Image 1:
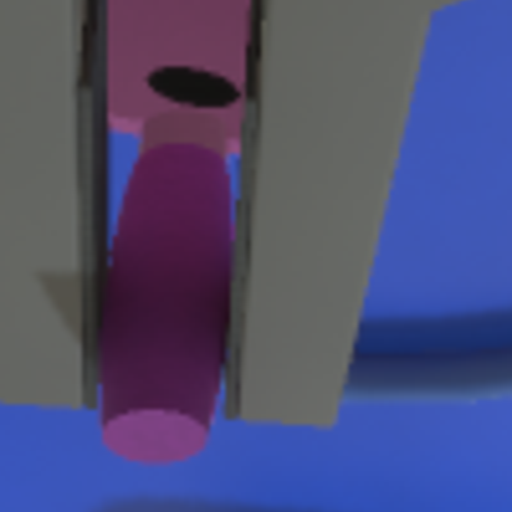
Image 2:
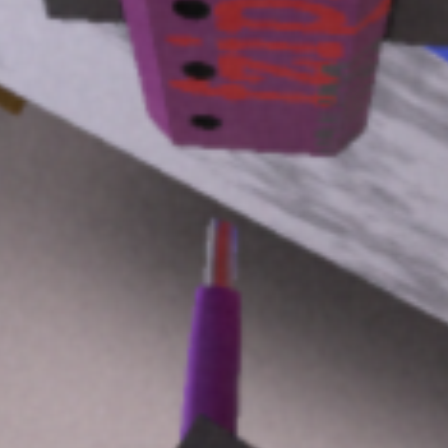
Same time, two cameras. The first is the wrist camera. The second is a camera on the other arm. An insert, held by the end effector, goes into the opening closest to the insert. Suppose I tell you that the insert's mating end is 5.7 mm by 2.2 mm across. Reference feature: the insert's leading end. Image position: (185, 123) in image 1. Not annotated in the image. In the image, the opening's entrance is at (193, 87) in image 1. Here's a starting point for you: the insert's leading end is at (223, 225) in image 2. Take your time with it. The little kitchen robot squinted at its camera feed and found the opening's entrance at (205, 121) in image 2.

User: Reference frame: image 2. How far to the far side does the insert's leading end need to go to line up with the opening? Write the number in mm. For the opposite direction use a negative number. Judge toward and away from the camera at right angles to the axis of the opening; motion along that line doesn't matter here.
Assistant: +1
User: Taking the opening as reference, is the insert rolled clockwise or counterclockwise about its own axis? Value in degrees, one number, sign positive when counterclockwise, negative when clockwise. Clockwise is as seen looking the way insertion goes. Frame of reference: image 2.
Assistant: +12
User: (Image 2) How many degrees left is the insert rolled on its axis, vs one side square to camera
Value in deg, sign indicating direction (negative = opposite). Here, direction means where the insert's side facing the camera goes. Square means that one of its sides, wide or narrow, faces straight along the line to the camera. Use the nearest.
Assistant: +14
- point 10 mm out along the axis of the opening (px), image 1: (186, 162)
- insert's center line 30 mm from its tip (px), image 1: (160, 379)
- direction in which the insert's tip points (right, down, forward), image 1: [0.02, -0.67, 0.74]
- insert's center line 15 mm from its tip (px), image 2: (211, 396)
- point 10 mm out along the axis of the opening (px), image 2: (197, 234)
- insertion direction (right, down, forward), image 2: [0.06, -0.99, 0.10]
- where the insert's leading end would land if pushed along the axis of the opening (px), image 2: (230, 122)
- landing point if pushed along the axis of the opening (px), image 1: (192, 56)
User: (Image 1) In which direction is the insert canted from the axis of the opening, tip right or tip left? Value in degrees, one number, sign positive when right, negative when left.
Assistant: 0
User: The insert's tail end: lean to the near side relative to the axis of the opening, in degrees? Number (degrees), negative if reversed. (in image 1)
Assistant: 0
